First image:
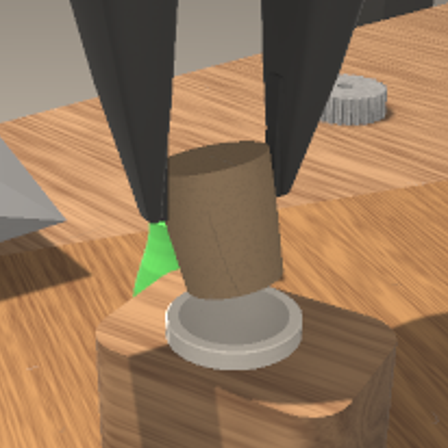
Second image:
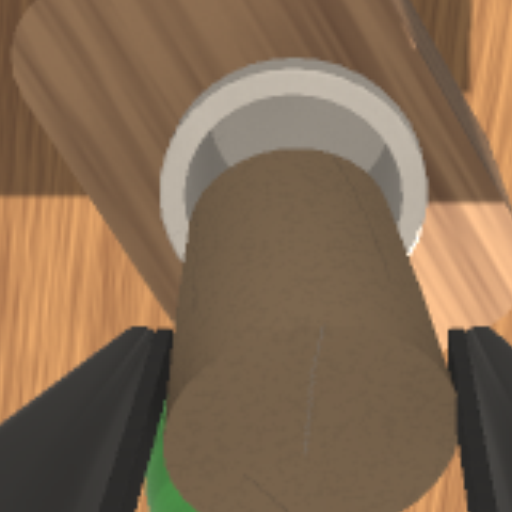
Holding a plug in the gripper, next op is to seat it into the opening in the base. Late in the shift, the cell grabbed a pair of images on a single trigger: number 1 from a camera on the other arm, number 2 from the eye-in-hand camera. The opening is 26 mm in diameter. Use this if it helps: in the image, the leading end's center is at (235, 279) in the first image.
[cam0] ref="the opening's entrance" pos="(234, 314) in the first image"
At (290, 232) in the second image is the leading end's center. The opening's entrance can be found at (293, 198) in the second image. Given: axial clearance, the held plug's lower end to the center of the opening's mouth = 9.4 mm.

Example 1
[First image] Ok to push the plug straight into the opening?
No. Tilt the plug's tail end 11.9° right and 8.4° toward the camera, pivoting on its leading end. Then guide it straight in.
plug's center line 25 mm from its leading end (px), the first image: (213, 176)
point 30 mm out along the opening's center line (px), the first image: (236, 198)
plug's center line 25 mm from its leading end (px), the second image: (309, 403)
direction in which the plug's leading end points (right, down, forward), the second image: [-0.12, -0.46, 0.88]
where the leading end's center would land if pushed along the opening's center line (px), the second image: (293, 198)
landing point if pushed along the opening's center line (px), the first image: (234, 314)
